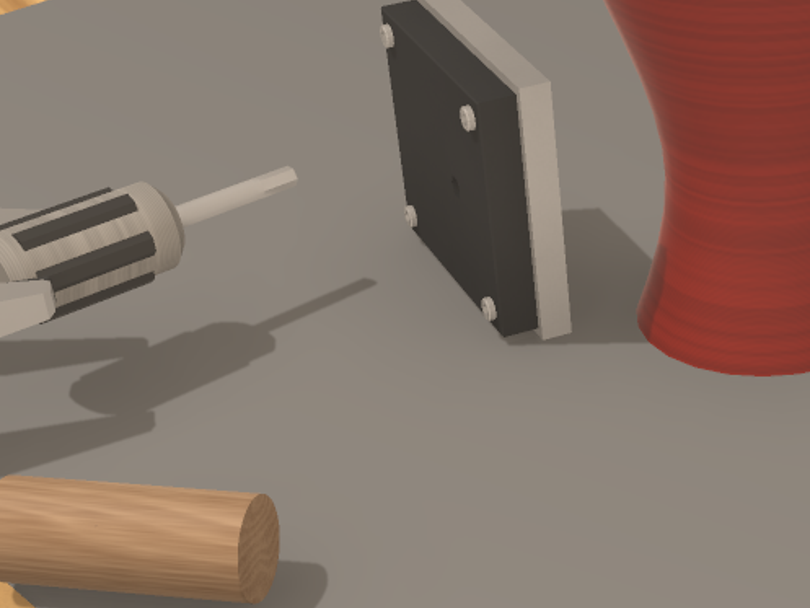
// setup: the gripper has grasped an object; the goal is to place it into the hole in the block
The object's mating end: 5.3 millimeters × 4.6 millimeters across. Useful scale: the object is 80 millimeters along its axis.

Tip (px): (292, 175)
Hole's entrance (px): (455, 187)
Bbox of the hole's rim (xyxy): [451, 176, 459, 198]
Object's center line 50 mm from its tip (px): (113, 240)
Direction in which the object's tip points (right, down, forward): [0.74, -0.40, 0.54]
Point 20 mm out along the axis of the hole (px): (376, 206)
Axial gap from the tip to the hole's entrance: 31.5 mm
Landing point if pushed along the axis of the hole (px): (413, 147)
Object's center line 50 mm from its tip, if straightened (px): (91, 222)
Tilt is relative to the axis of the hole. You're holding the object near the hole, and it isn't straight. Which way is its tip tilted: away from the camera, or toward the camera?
away
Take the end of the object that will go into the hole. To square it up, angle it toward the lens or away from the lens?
Toward the lens
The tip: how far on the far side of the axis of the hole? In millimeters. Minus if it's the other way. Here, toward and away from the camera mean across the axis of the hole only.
29.2
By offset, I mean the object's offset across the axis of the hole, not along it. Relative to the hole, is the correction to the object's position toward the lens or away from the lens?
Toward the lens
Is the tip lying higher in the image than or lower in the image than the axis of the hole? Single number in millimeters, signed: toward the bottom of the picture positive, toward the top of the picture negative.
-11.6
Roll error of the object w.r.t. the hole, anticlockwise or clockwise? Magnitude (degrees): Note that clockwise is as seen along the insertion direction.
Hard to tell from this view: probably between 17° clockwise and 18° anticlockwise. I'd look again from closer, or from another side.
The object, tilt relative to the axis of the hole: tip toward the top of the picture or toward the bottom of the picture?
Up
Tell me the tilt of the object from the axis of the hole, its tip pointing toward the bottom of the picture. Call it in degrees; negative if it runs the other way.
-6
